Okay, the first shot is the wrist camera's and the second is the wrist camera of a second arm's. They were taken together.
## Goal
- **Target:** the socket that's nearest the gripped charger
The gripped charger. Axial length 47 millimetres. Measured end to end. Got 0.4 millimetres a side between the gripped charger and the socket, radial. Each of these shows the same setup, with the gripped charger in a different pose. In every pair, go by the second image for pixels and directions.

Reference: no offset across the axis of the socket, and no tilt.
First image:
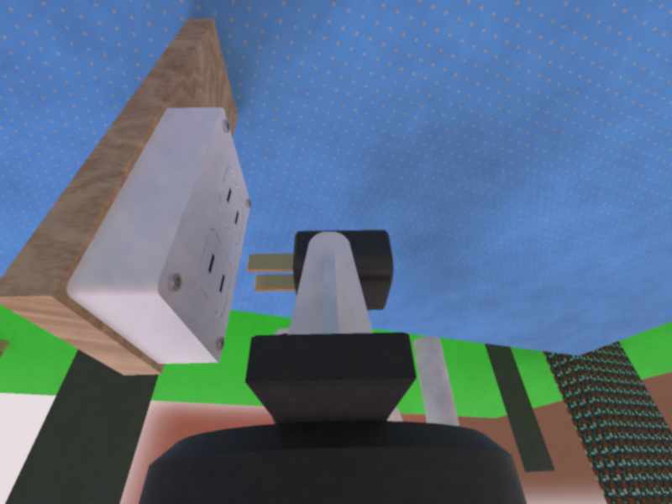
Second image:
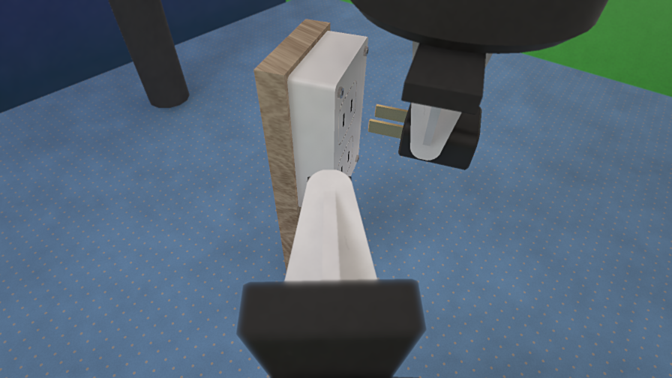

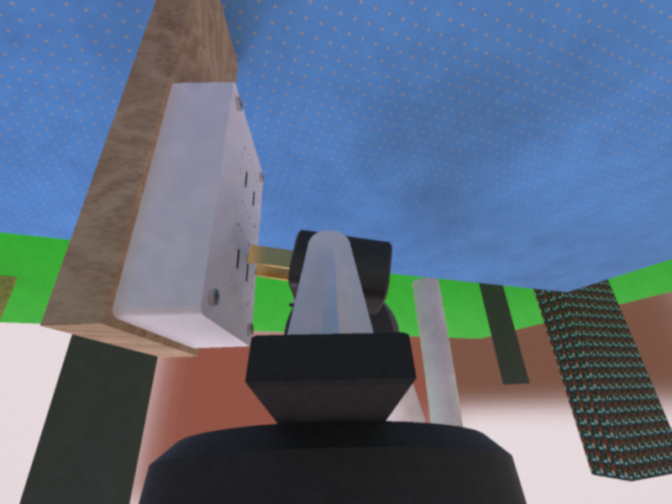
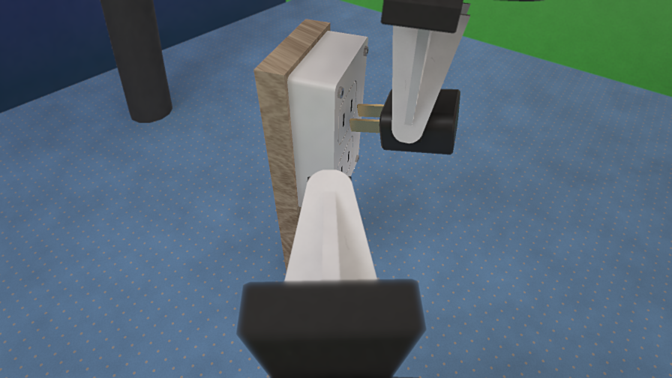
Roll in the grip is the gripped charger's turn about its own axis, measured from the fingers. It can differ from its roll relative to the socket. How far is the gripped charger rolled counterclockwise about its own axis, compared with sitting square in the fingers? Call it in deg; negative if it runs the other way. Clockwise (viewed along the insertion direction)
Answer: +13

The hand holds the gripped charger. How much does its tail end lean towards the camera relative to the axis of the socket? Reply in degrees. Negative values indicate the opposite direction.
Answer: +6
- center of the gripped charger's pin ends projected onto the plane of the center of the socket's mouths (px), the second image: (347, 116)
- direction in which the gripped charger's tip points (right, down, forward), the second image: [-0.93, -0.11, 0.34]

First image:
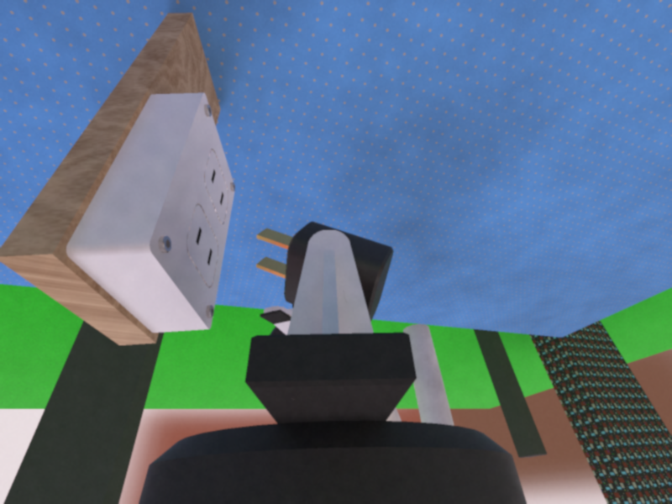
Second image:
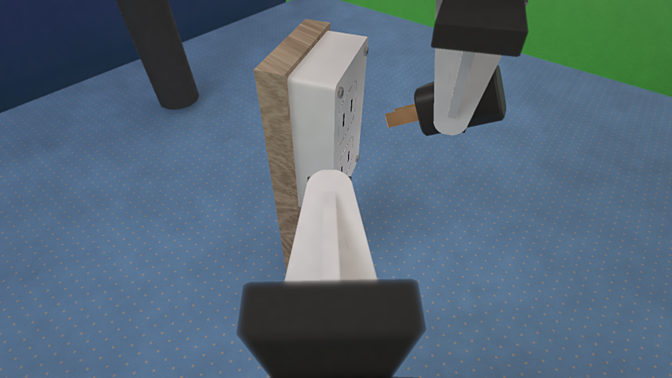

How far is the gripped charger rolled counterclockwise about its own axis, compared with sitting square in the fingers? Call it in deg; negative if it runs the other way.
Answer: -22

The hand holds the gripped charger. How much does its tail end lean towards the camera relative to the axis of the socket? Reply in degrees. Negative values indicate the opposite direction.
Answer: +16
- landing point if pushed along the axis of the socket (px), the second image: (347, 109)
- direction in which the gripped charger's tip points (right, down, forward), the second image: [-0.85, 0.13, 0.51]

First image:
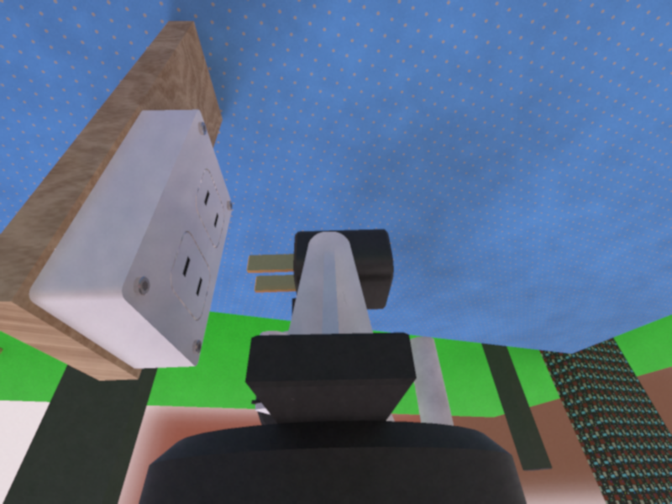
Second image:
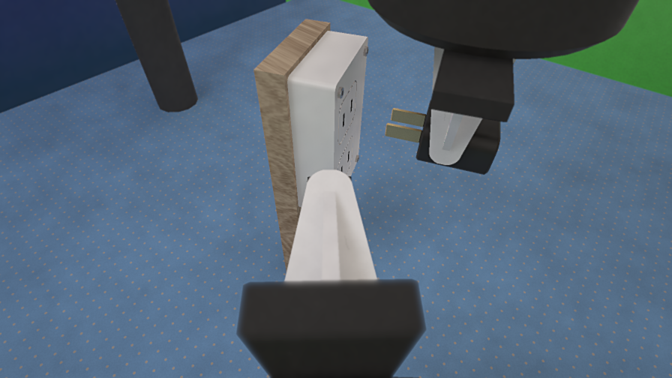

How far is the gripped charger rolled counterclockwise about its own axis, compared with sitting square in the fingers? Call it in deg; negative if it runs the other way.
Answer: 0

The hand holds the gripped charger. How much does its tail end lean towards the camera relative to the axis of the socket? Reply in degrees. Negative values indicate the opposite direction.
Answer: 0
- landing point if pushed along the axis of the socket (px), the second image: (347, 113)
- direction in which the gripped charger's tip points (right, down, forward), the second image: [-0.95, -0.24, 0.20]

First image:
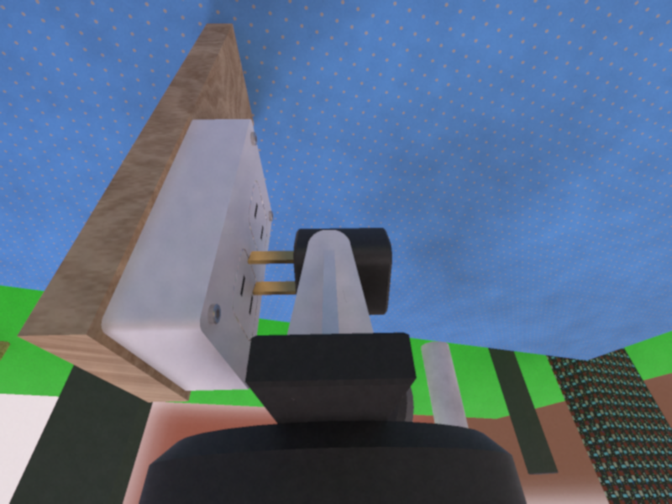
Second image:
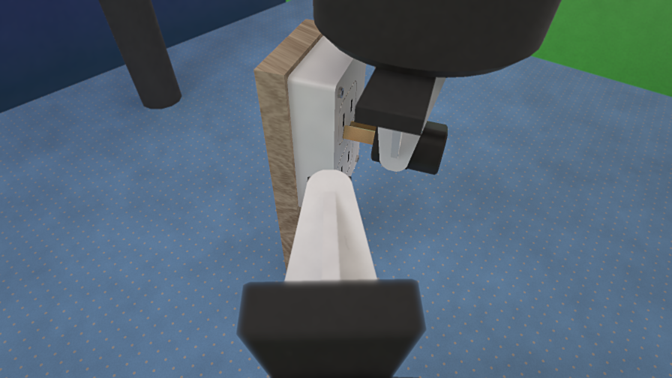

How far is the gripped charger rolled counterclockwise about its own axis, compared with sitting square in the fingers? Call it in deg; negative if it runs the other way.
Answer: -24

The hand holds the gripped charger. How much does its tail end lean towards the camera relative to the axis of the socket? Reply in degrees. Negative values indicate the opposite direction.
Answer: 0
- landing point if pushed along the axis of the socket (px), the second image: (346, 129)
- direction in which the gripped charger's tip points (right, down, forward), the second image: [-0.95, -0.24, 0.21]

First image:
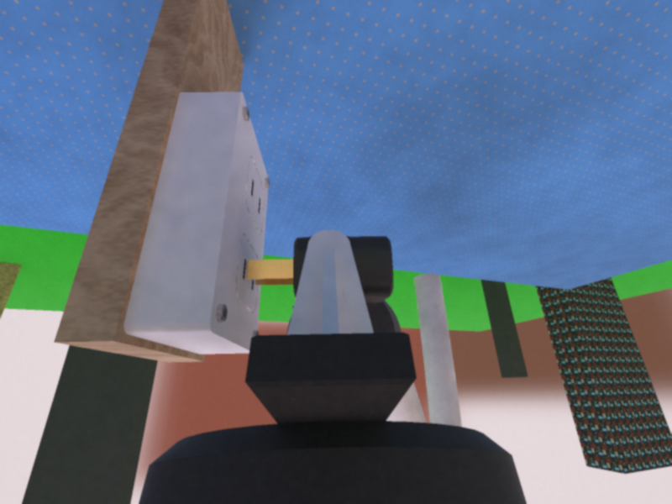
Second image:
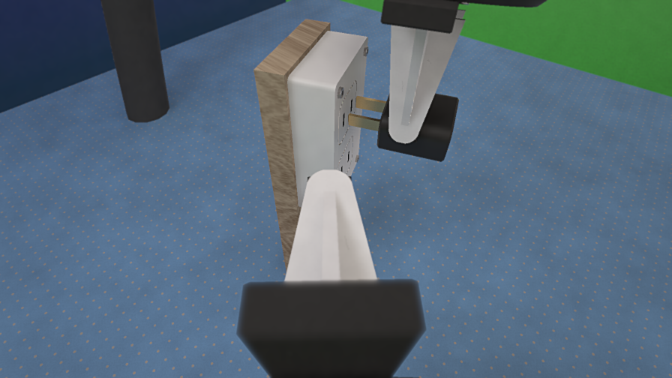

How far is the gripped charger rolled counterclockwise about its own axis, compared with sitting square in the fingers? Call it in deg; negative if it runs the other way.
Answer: +23

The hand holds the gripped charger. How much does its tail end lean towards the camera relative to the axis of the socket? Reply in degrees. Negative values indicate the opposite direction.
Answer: 0
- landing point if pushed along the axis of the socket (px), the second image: (349, 109)
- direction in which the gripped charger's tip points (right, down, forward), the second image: [-0.95, -0.24, 0.21]
